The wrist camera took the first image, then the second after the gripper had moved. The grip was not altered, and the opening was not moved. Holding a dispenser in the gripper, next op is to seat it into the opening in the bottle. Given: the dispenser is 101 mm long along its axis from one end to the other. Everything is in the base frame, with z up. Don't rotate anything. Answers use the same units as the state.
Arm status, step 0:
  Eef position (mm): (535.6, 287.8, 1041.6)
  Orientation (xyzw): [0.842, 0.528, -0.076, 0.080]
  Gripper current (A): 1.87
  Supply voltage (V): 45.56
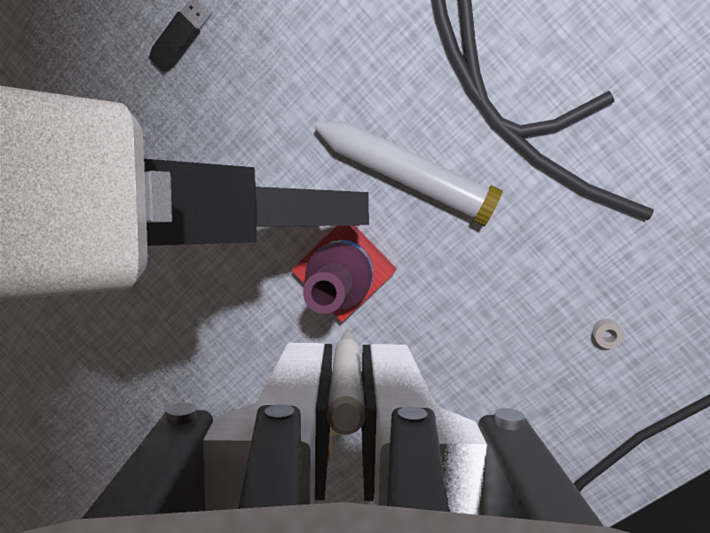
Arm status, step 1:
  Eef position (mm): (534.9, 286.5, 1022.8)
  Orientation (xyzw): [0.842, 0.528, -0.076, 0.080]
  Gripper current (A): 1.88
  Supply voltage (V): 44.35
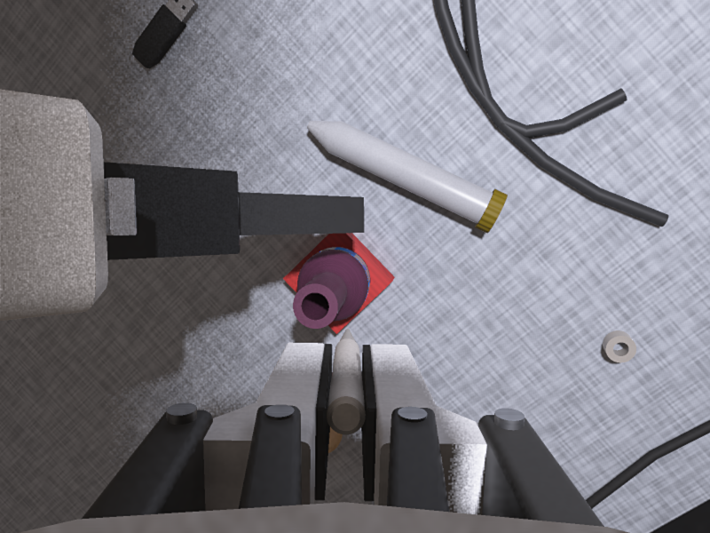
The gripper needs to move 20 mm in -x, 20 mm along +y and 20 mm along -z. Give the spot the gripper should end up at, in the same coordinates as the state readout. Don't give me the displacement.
(514.9, 306.5, 1002.8)

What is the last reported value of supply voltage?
44.35 V

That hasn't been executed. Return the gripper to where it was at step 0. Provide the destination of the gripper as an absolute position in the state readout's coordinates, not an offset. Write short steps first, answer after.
Now at (534.9, 286.5, 1022.8)
Move by (0.7, 1.3, 18.8)
x: 534.9 + 0.7 = 535.6
y: 286.5 + 1.3 = 287.8
z: 1022.8 + 18.8 = 1041.6
Answer: (535.6, 287.8, 1041.6)
